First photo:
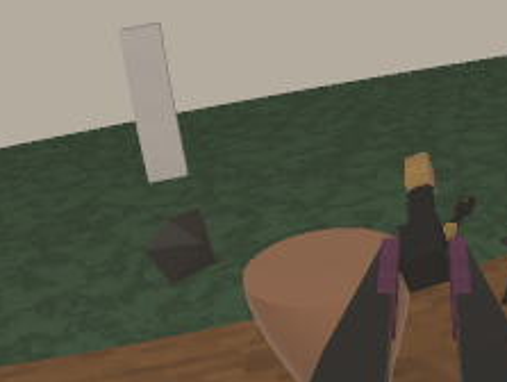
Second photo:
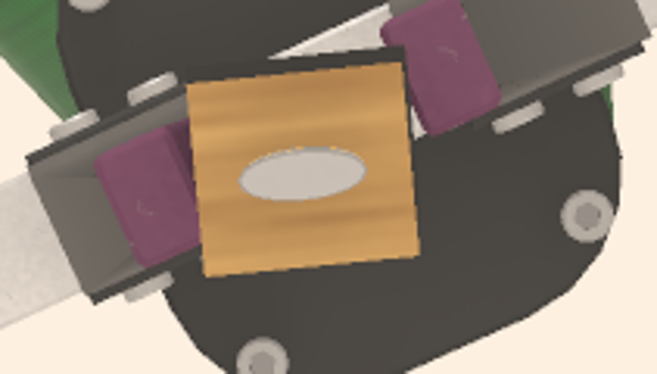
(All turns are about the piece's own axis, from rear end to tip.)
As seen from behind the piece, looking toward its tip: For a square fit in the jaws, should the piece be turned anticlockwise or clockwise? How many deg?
clockwise, 19°
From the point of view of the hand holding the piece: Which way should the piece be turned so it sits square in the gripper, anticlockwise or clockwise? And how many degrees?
clockwise, 19°
